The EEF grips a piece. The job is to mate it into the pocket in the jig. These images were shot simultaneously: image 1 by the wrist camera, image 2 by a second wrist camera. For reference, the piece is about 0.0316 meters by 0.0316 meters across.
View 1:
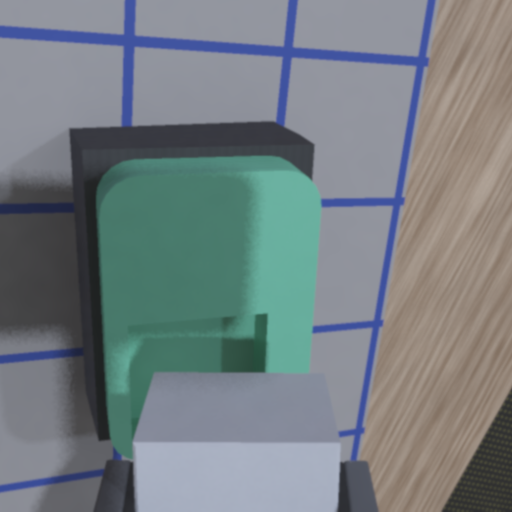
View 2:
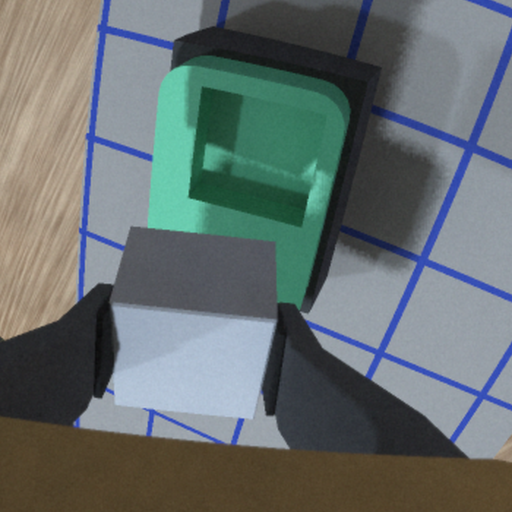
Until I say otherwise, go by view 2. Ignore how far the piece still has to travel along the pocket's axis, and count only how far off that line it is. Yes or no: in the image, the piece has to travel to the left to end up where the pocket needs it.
No

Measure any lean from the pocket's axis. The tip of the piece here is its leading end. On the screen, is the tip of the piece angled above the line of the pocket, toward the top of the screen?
Yes

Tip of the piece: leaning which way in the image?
Left

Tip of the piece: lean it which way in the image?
Right

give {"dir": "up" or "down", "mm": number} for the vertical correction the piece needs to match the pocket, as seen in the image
{"dir": "up", "mm": 14.5}

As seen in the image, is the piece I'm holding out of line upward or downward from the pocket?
downward

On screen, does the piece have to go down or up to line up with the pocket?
Up
